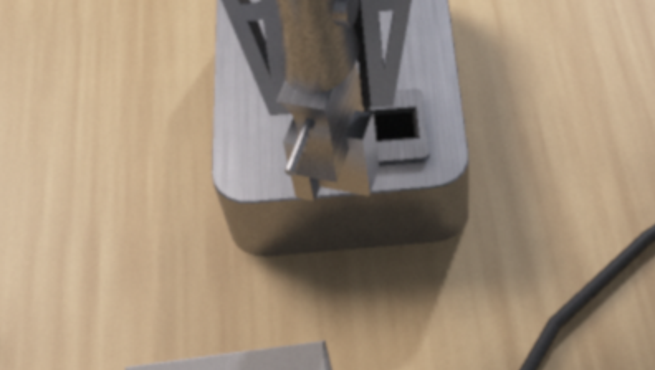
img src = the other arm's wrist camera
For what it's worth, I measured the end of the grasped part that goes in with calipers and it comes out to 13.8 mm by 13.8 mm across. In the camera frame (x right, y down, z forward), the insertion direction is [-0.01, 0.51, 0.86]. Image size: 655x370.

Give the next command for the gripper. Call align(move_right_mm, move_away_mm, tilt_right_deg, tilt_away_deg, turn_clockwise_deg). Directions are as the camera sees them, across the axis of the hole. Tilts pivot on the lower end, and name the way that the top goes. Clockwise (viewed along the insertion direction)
align(9.5, 22.0, 0, 0, -19)
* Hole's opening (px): (380, 125)
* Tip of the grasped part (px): (340, 177)
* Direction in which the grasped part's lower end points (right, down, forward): [-0.01, 0.52, 0.85]
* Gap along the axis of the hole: 11.8 mm
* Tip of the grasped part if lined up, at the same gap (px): (376, 87)
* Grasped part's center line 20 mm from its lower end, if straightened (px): (328, 108)
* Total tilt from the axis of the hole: 0°
